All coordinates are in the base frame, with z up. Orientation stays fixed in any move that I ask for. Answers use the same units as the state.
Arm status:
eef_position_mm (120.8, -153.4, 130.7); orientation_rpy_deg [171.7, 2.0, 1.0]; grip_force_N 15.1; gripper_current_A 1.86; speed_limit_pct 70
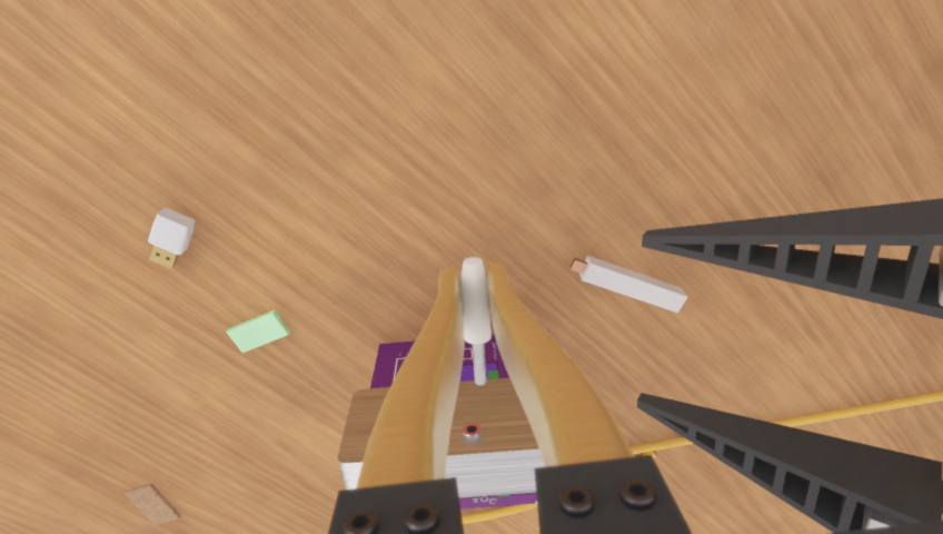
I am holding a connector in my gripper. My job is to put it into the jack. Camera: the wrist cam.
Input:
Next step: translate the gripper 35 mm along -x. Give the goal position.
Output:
(85.8, -153.4, 130.7)

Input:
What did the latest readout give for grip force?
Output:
15.1 N
